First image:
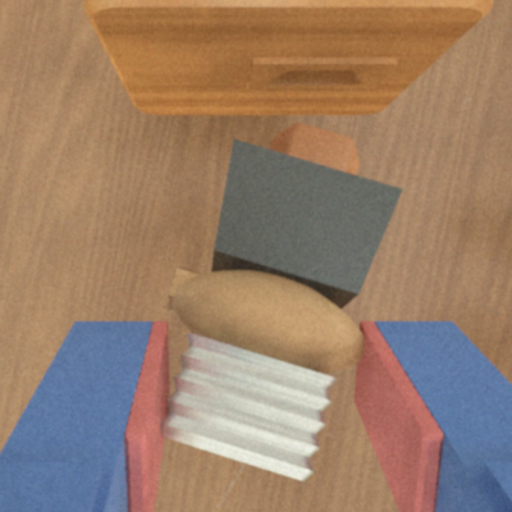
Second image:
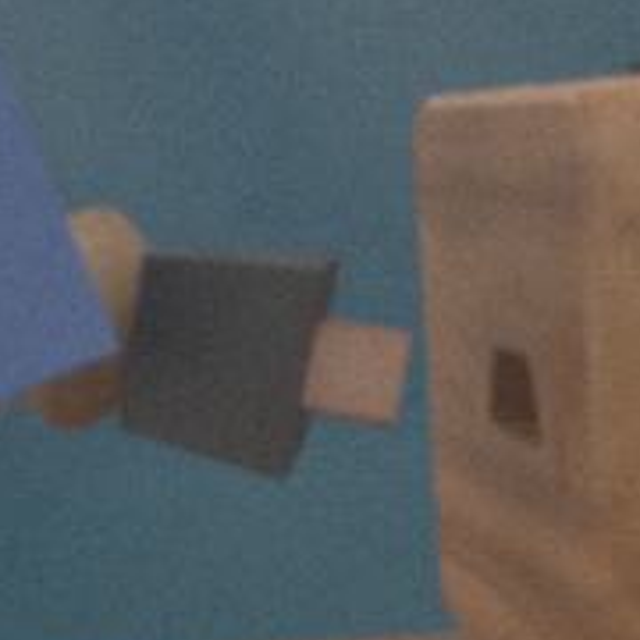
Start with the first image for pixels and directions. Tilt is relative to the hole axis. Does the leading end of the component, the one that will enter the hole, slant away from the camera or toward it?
away
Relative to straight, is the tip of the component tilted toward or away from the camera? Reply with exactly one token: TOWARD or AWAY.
AWAY
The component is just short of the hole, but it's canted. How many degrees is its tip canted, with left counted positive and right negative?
-14°
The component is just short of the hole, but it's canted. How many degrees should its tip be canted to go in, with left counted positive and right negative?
+14°
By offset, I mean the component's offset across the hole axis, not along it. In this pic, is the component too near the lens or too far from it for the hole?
Too near
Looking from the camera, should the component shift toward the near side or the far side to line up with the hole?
Far side
